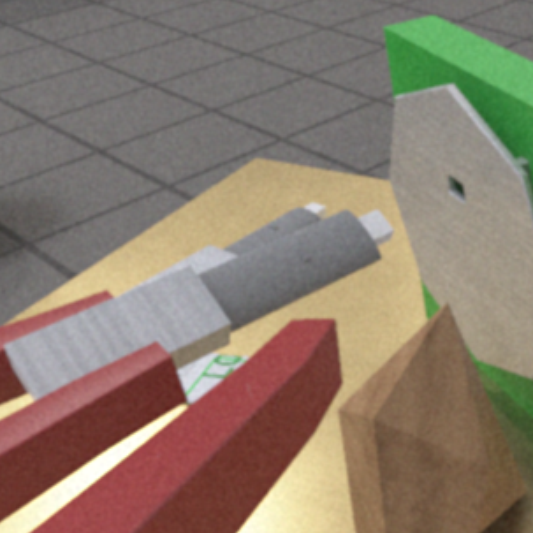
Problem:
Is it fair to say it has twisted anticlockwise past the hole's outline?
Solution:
No

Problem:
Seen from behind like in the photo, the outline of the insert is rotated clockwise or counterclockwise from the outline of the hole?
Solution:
clockwise

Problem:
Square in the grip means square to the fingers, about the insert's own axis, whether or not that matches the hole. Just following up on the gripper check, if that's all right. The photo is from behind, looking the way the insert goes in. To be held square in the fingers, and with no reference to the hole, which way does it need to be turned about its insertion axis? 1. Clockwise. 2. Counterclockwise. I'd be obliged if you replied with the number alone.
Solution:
2

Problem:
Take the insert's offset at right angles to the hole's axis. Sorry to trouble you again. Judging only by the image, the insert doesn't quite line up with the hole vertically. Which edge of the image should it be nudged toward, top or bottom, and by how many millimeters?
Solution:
Top, 2 mm

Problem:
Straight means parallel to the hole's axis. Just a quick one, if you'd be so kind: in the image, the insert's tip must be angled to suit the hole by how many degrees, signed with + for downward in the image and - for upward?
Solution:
+5°

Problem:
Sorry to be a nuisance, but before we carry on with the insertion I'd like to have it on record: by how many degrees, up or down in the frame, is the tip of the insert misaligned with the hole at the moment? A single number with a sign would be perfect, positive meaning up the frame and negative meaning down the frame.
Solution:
+5°

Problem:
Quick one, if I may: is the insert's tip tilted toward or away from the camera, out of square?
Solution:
Away

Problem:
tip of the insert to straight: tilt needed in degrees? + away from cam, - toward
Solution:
-5°

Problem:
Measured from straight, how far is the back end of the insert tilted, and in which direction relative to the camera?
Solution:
5°, toward the camera
